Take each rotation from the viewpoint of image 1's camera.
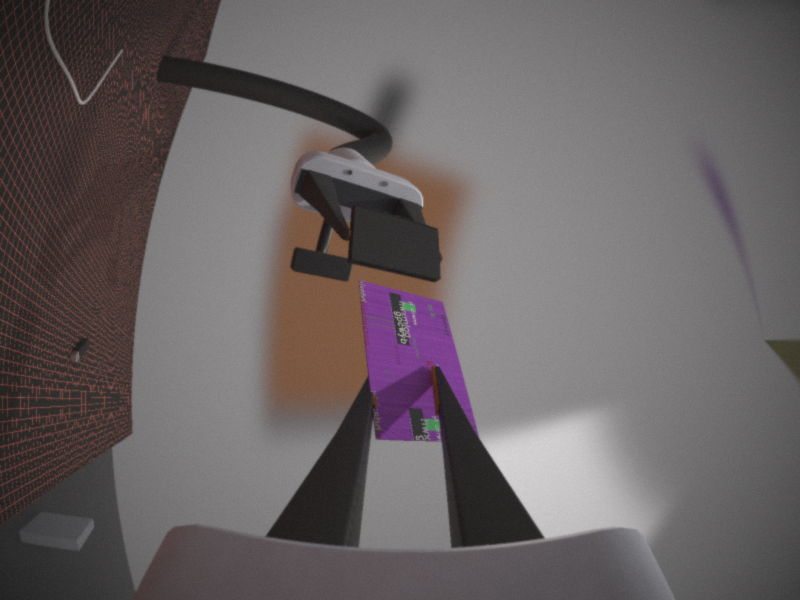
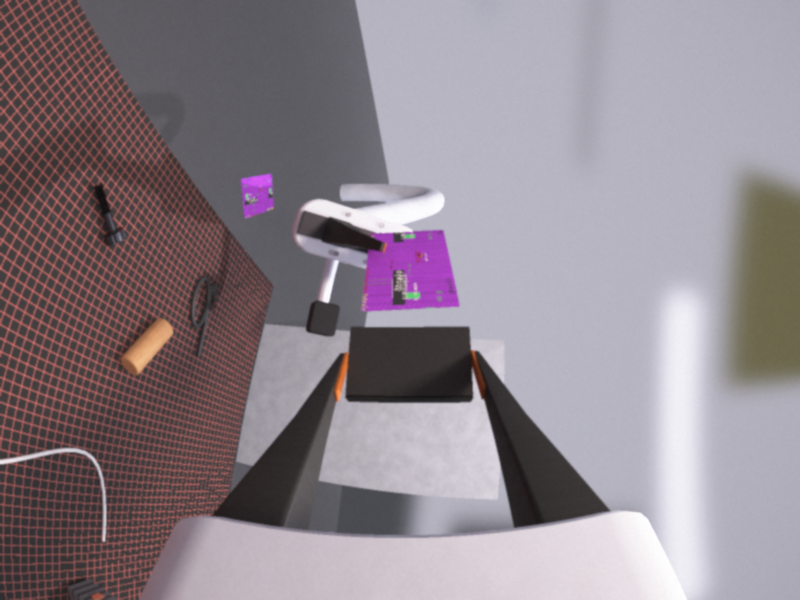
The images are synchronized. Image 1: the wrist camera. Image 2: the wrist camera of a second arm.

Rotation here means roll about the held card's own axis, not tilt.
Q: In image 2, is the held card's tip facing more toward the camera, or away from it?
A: toward

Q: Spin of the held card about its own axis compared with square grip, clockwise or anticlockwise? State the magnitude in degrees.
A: clockwise, 30 degrees
